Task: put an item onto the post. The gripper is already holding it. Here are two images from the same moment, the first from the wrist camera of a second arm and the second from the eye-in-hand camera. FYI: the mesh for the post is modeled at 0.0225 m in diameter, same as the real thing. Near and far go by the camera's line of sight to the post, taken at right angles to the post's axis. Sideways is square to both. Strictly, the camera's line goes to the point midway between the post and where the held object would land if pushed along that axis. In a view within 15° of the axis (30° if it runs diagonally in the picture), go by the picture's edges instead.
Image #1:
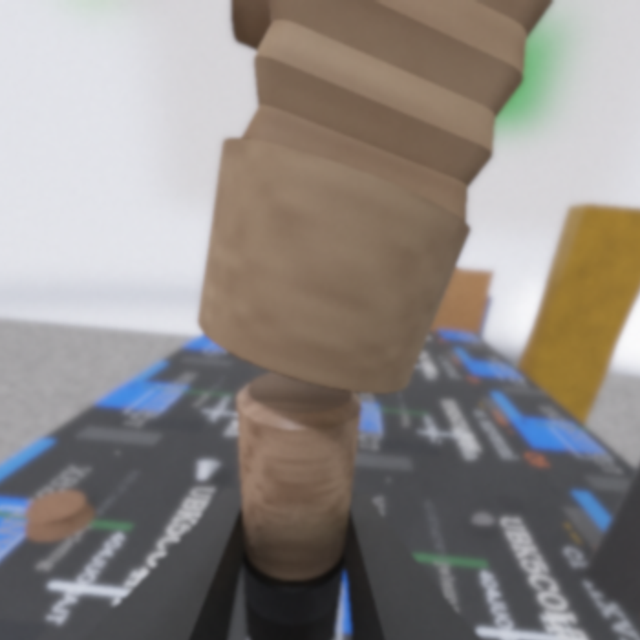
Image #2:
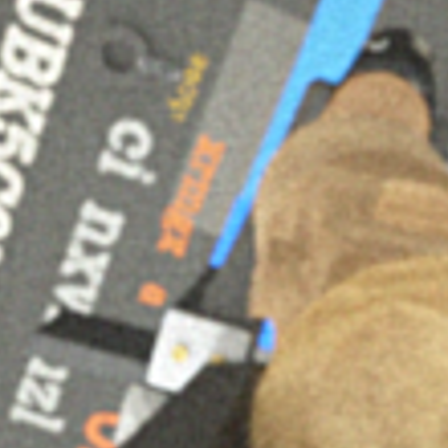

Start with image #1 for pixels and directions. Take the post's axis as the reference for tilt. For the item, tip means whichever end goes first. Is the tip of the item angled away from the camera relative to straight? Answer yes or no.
no
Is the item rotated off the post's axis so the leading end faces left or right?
Left
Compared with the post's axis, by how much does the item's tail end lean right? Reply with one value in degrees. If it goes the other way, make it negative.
+13
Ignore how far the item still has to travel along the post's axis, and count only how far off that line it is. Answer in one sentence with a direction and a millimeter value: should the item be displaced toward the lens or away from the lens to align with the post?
It should be displaced 3 mm away from the lens.
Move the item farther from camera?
Yes
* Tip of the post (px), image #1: (300, 389)
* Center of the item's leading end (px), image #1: (307, 348)
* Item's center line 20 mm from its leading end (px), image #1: (346, 208)
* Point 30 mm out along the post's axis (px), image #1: (308, 188)
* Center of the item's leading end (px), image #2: (355, 207)
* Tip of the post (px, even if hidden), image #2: (361, 173)
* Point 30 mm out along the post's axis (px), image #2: (340, 234)
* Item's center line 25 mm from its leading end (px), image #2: (376, 265)
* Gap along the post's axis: 0.9 cm
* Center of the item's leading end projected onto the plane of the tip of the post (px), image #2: (360, 191)
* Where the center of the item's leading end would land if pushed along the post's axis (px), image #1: (305, 397)
